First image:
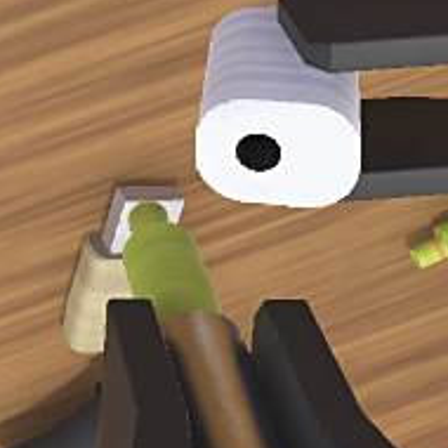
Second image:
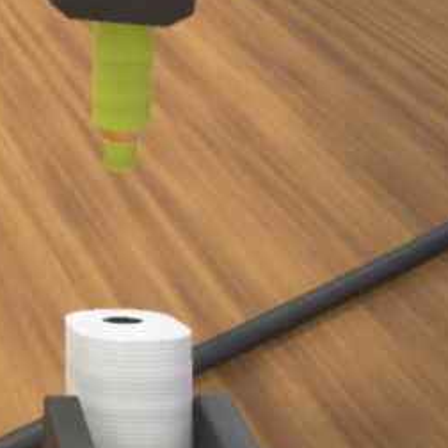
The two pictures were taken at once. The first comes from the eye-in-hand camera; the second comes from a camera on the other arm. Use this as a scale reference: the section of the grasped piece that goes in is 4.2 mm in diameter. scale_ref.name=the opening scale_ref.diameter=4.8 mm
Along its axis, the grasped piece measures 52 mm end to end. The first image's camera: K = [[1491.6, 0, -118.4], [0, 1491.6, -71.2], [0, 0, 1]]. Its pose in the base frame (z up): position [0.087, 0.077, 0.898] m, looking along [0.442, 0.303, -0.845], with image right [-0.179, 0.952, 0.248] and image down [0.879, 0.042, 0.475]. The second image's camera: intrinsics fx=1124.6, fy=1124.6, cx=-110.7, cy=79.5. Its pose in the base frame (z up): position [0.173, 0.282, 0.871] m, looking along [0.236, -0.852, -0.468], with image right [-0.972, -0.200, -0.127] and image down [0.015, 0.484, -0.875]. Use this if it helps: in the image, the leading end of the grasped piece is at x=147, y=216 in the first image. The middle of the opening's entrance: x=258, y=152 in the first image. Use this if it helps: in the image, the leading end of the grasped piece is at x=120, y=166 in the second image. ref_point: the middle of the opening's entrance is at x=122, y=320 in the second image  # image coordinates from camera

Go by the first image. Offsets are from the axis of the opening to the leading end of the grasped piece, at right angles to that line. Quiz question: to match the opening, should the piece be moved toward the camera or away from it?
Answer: Away from it
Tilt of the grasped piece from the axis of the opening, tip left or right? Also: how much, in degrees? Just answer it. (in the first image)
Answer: left, 17°
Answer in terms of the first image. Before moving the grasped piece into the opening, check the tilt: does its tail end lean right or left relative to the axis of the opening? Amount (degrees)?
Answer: right, 17°
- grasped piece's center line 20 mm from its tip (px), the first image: x=189, y=342
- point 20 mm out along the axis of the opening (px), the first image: x=250, y=253
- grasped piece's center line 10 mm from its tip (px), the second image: x=122, y=95
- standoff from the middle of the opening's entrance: 19 mm
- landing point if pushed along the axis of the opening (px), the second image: x=122, y=305
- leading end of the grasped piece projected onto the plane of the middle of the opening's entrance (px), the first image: x=164, y=127
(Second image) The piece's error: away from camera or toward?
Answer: Away from the camera.
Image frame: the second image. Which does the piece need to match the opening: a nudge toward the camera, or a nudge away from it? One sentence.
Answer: It needs a nudge toward the camera.
